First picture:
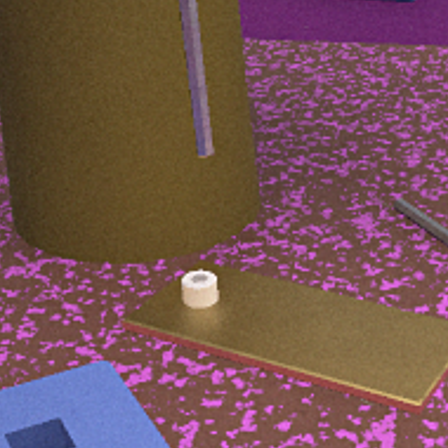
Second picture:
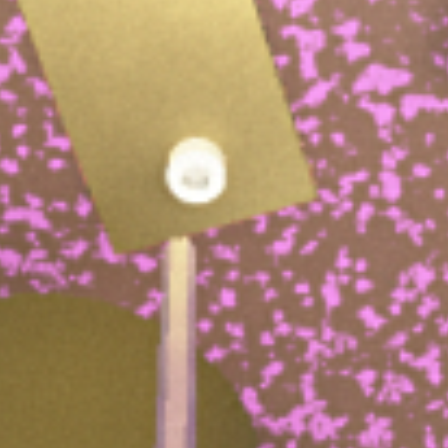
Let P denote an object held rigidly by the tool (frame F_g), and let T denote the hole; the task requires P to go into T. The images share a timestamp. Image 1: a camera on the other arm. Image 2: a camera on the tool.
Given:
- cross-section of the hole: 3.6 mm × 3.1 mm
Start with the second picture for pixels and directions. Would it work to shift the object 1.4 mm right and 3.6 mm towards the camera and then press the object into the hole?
No. That move goes the wrong way. Swing the object's back end 2° towards the camera, pivoting on its tip. Turn it 18° counterclockwise, as seen from its back end. Move the object 1.4 mm right and 3.6 mm away from the camera. Then guide it straight in.
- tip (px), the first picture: (205,154)
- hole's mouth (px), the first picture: (198,277)
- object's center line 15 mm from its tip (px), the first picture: (195,68)
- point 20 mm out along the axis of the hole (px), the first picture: (190,180)
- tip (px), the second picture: (179,248)
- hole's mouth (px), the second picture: (196,179)
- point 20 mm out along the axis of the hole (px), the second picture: (193,255)
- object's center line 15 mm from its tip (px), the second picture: (178,331)
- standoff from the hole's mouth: 25.7 mm
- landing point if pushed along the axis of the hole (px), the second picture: (186,151)
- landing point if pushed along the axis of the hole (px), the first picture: (215,282)

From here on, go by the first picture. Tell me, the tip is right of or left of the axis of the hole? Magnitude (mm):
3.1 mm right

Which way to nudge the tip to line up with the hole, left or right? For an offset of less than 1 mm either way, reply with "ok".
left
